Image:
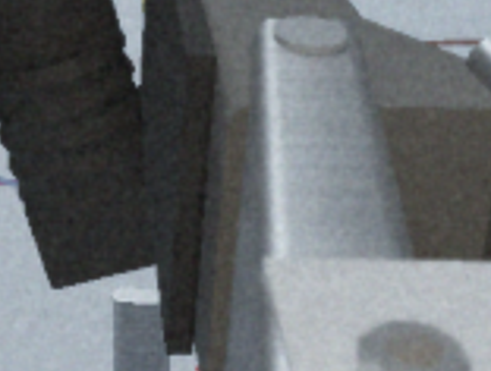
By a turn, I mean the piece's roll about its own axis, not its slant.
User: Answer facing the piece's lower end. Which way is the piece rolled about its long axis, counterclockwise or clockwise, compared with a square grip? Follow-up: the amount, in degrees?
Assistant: 0 degrees
